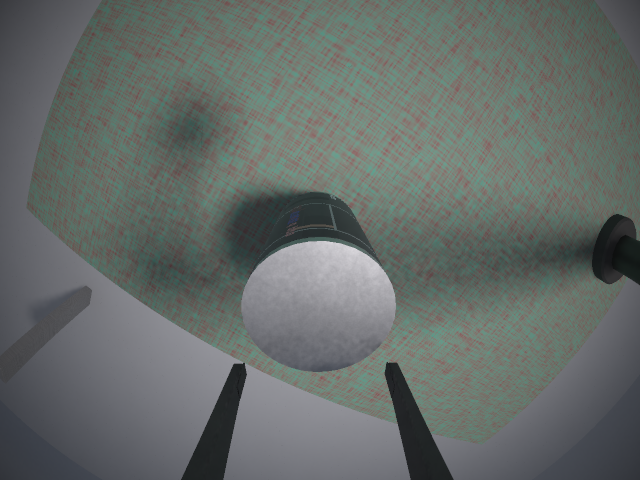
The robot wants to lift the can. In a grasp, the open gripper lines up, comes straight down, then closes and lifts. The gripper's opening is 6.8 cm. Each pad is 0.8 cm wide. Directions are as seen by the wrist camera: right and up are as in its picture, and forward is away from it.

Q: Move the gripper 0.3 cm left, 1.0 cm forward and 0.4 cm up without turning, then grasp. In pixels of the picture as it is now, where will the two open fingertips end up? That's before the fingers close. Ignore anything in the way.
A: (244, 354) and (377, 354)

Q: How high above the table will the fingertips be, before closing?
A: 11.1 cm

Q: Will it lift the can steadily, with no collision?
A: No.
